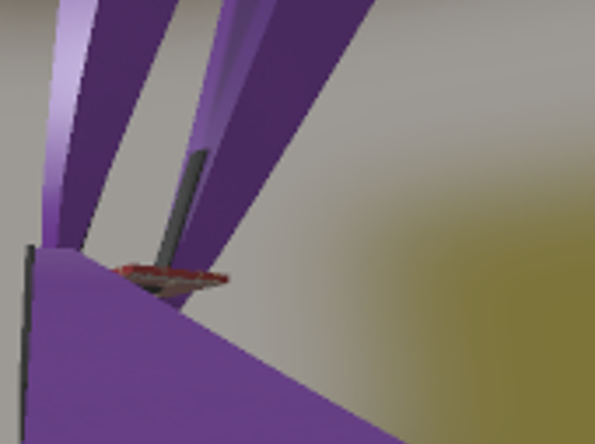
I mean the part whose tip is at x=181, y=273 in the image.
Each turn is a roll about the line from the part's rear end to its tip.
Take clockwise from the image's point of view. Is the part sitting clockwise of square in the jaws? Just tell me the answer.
no
